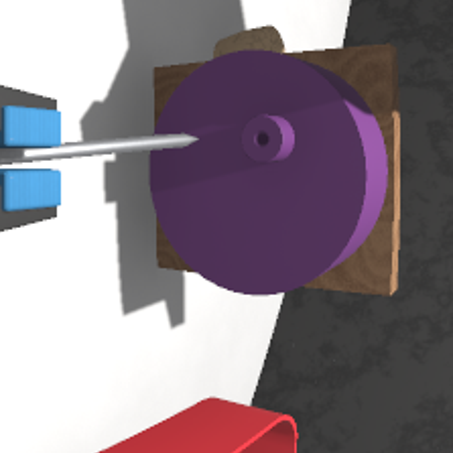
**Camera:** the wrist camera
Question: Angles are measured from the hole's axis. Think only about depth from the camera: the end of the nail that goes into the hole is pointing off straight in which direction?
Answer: Toward the camera
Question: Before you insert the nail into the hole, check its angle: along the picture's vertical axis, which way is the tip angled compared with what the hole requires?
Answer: Up
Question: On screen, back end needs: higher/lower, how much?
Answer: Higher, 3°
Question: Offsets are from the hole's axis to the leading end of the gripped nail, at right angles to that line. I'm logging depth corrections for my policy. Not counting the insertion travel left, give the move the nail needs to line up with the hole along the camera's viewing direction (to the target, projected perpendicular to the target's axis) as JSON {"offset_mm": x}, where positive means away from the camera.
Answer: {"offset_mm": -4}
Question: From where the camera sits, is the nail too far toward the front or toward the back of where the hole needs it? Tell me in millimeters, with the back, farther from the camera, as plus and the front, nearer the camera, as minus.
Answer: +4 mm
